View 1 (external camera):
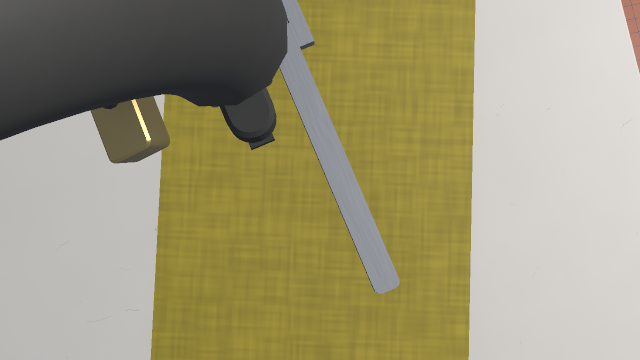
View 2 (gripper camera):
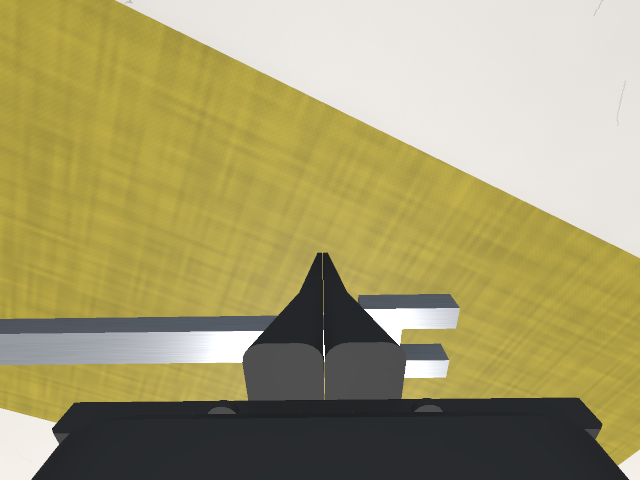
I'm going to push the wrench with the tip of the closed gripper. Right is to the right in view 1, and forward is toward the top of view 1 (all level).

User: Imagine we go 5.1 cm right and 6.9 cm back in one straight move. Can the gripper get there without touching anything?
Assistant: Yes.
